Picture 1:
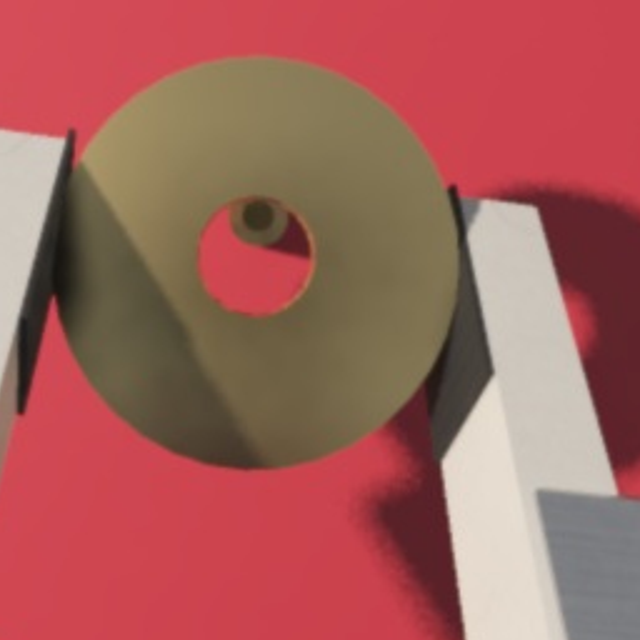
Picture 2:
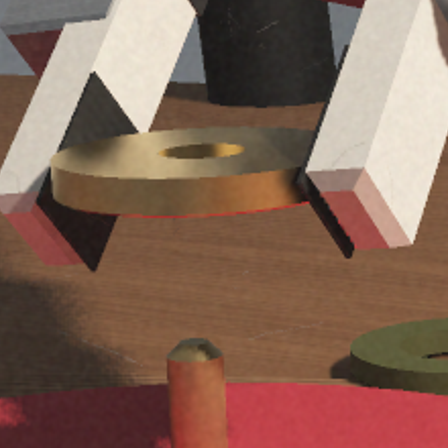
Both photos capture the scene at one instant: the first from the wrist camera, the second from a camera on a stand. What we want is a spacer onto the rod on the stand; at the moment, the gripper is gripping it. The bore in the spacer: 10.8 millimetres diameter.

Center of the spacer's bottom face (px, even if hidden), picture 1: (255, 255)
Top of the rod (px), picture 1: (258, 215)
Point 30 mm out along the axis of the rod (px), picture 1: (262, 204)
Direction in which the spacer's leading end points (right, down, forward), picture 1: [-0.02, 0.18, 0.98]
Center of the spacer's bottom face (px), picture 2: (204, 188)
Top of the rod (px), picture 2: (194, 341)
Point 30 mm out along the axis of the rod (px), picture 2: (181, 100)
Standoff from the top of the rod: 18.6 mm
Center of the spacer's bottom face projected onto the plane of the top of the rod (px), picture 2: (211, 333)
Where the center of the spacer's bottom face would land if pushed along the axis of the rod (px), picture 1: (254, 254)
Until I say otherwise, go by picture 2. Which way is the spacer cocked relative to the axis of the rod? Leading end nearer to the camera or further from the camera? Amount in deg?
1° further
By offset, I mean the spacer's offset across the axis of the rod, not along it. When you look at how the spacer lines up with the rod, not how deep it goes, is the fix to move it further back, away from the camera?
No
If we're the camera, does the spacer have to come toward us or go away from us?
toward us
